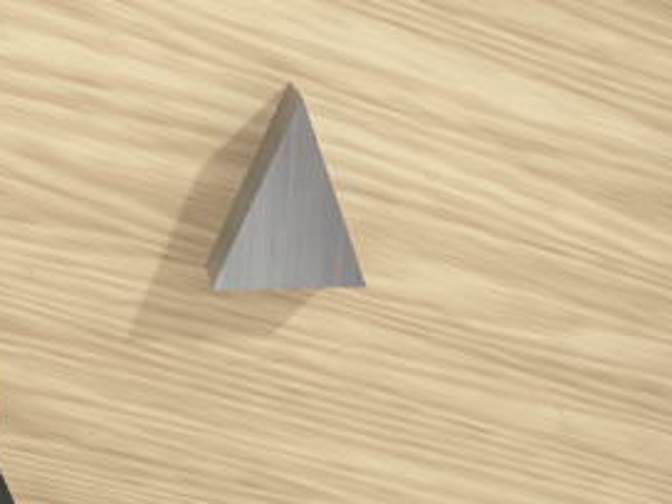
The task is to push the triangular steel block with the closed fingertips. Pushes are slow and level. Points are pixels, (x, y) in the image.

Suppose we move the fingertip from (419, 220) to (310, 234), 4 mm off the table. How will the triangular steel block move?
It slides, and turns clockwise by about 25° (seen from above).
